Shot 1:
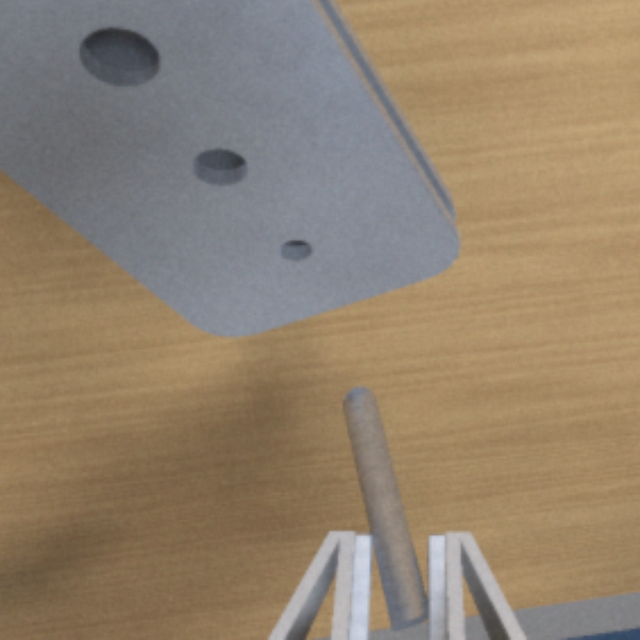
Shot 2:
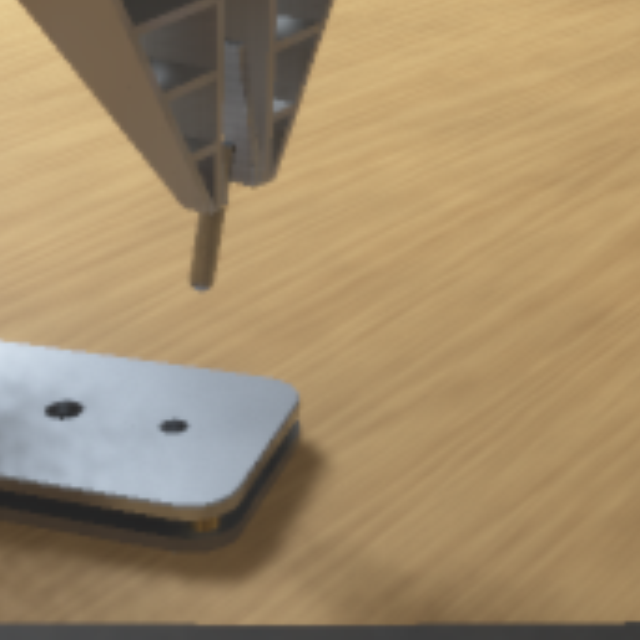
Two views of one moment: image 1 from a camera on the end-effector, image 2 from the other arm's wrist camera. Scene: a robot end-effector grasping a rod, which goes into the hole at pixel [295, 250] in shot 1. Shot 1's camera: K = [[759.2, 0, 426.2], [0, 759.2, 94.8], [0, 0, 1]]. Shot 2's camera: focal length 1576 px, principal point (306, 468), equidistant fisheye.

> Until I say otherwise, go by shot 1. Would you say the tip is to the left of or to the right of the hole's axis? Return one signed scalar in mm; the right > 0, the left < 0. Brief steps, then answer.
Tip at (356, 388), hole at (295, 250)
Gap along the axis ≈ 23.4 mm
Pushed straight in, it lands at (349, 244)
Its miss has a component of 53.9 px to the right
Scale that way ≈ 6.5 px/mm
Offset = 53.9 / 6.5 = 8.3 mm
Final answer: 8.3
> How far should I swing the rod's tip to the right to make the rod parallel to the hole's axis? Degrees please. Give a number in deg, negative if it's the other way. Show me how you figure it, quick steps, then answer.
Tip at (356, 388)
20 mm back along its center line: (395, 553)
If it were straight, that would be at (363, 556)
The difference has a component of 32.1 px to the right
At about 8.73 px/mm, that's 32.1 / 8.73 = 3.7 mm
Its tail end leans asin(3.7 / 20) = 11° that way, so its tip points to the left
Final answer: 11
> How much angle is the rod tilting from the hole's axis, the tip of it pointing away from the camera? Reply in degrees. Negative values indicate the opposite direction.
-3
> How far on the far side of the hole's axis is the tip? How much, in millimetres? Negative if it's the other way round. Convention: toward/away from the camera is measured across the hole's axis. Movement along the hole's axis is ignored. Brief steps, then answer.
Shot 1: tip at (356, 388), hole at (295, 250)
Shot 2: tip at (200, 290), hole at (174, 426)
Let g be the gap along the axis, d the offset away from shot 1's camera, and s the offset to the right in shot 1
s ≈ 8.3 mm
In shot 1 it looks 18.2 mm out along the axis: 0.81 g + 0.59 d - 0.02 s = 18.2
In shot 2 it looks 23.5 mm out along the axis: 0.88 g - 0.36 d + 0.31 s = 23.5
Solving: g = 23.4 mm, d = -1.0 mm
Final answer: -1.0
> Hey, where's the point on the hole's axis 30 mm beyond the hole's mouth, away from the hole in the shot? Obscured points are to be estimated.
(292, 446)
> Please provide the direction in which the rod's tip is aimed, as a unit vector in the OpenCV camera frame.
[-0.29, -0.70, 0.65]
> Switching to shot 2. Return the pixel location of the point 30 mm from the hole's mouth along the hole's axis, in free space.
(166, 271)
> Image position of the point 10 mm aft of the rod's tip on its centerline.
(208, 236)
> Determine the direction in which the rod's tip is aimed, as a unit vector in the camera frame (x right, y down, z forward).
[-0.17, 0.90, 0.41]
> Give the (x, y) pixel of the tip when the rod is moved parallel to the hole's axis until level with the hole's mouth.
(204, 408)
